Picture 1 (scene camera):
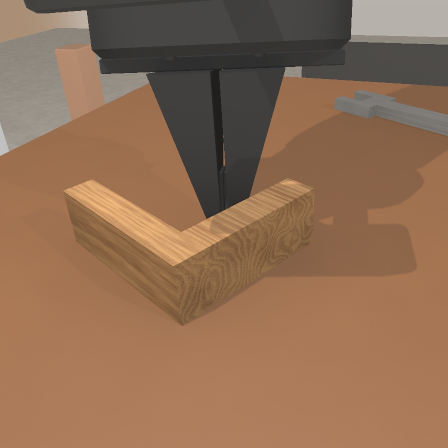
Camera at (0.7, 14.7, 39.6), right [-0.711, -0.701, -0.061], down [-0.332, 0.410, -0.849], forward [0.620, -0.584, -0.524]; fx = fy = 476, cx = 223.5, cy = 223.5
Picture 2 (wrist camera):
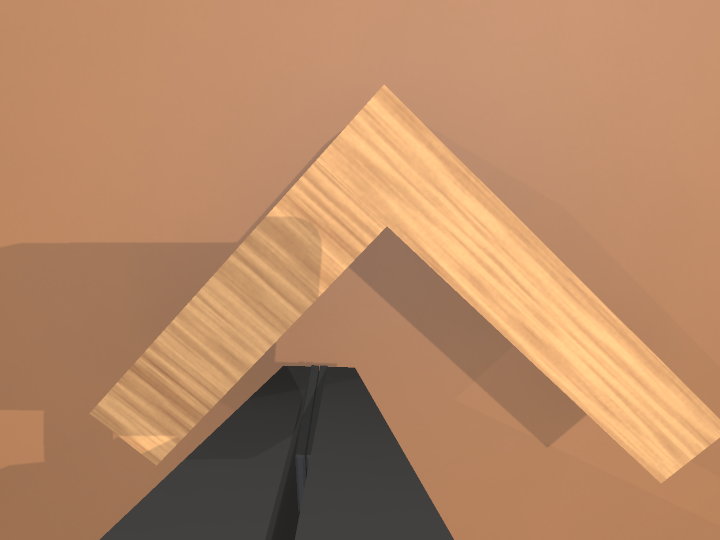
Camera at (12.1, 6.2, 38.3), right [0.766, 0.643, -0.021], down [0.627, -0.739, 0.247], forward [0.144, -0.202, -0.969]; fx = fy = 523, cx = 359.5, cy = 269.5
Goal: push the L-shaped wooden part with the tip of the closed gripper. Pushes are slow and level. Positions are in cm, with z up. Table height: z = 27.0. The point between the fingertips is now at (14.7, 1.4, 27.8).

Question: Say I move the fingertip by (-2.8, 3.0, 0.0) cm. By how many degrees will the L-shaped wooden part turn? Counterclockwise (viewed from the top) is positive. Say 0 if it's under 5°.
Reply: -33

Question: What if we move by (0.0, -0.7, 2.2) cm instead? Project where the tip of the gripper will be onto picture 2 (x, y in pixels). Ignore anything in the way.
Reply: (283, 475)
